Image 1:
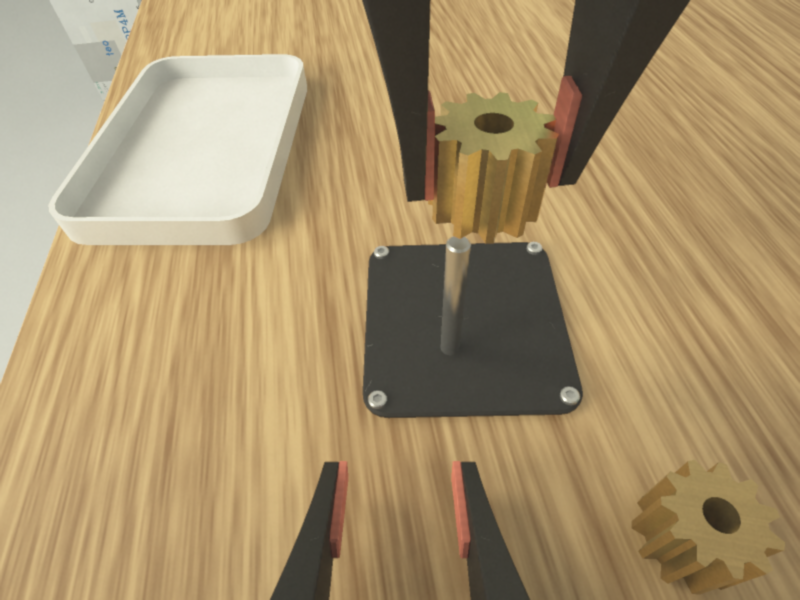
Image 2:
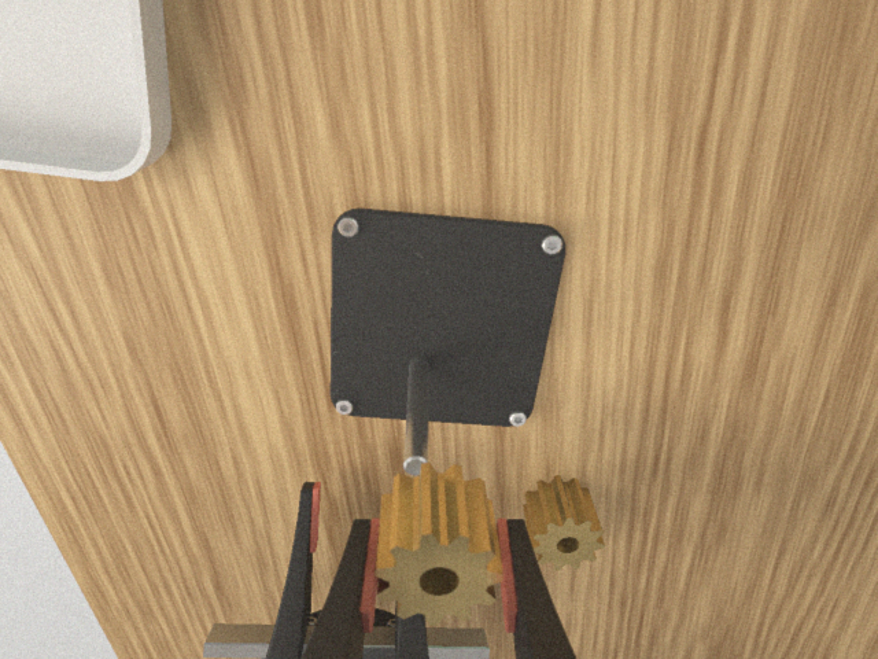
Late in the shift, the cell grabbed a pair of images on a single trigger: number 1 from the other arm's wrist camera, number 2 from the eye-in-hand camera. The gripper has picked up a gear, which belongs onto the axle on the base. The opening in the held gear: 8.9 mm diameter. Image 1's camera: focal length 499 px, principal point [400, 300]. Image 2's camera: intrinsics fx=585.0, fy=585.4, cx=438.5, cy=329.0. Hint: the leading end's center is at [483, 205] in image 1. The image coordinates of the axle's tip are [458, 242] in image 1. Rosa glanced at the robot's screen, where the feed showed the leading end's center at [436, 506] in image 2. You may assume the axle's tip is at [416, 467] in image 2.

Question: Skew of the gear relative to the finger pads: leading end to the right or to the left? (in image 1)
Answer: Left
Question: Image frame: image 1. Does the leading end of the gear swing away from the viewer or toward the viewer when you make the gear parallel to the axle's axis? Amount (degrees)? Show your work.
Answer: Leading end at [483, 205]
20 mm back along its center line: [492, 136]
If it were straight, that would be at [491, 138]
The difference has a component of 2.1 px away from the viewer
At about 2.56 px/mm, that's 2.1 / 2.56 = 0.8 mm
Its back end leans asin(0.8 / 20) = 2° that way, so its leading end points toward the viewer
=> Away, 2°
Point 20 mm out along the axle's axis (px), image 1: [463, 185]
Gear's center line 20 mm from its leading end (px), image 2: [438, 569]
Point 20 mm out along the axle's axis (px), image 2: [414, 523]
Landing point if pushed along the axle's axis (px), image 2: [435, 470]
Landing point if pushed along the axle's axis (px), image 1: [478, 242]
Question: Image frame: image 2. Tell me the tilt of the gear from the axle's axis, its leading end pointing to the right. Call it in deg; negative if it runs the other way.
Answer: -1
